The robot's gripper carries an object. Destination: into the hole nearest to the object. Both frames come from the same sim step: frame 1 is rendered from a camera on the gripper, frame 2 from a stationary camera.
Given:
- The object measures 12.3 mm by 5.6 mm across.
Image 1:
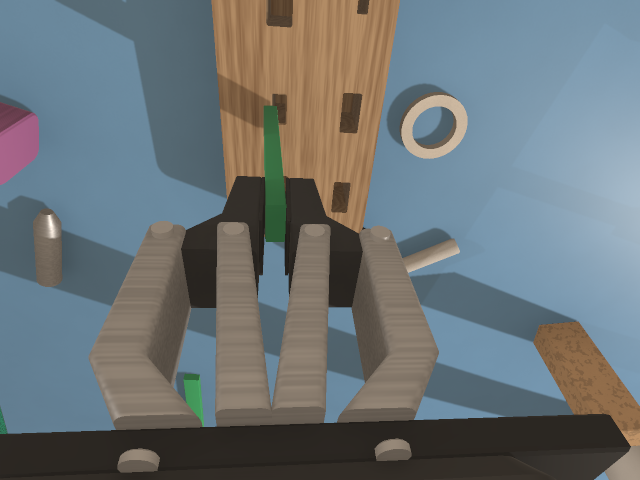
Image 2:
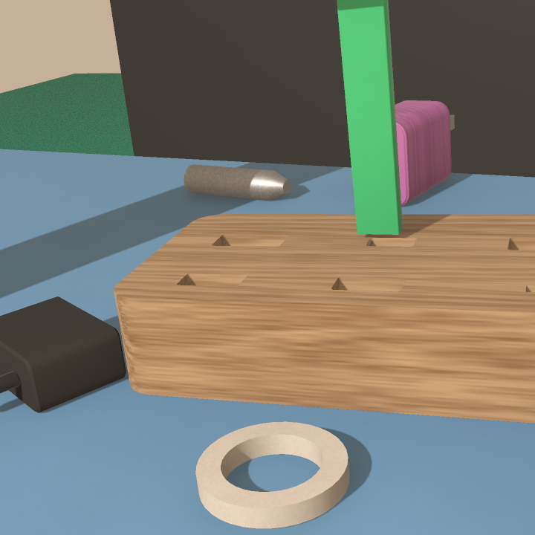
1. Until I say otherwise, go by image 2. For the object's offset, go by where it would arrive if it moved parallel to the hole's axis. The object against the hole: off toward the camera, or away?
away
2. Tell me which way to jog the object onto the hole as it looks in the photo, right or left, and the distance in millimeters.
Right, 3.1 millimeters
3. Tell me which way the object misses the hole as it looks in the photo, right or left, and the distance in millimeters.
Left, 3.1 millimeters
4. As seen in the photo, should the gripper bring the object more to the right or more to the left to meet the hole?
It should bring it more to the right.
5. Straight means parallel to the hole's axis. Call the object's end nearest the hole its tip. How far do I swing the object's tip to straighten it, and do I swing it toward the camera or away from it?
5°, toward the camera
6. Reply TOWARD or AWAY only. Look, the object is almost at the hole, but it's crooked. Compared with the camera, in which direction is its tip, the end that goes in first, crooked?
AWAY
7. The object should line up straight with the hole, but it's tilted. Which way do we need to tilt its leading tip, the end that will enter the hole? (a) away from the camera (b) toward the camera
b
